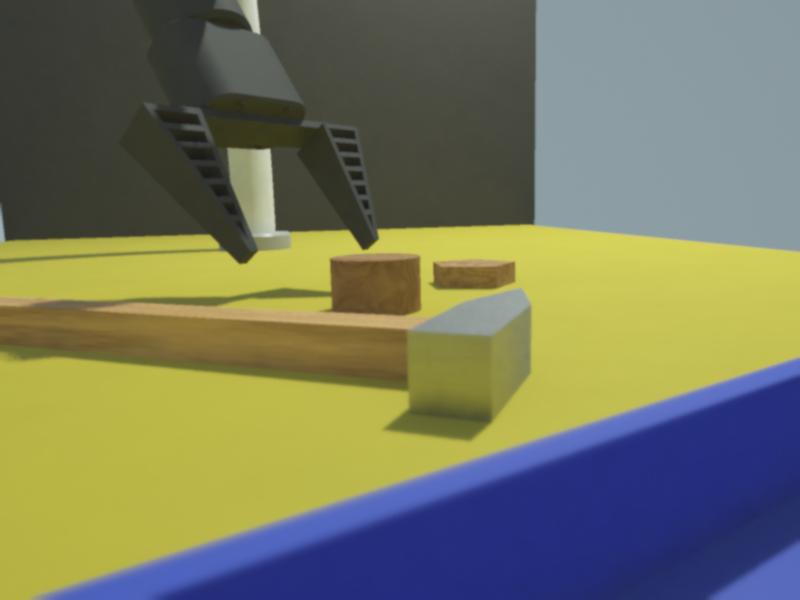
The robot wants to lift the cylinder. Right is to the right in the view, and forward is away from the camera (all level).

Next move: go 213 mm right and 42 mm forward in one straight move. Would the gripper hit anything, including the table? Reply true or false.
true
